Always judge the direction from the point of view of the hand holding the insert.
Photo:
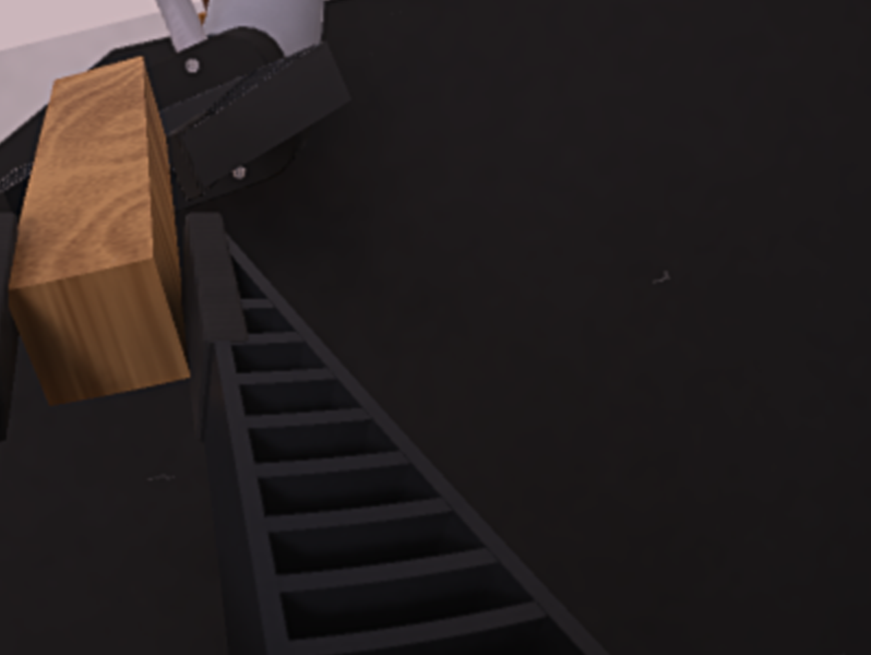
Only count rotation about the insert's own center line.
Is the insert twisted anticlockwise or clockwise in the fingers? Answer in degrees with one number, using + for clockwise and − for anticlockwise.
-16
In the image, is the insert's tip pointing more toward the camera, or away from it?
Away
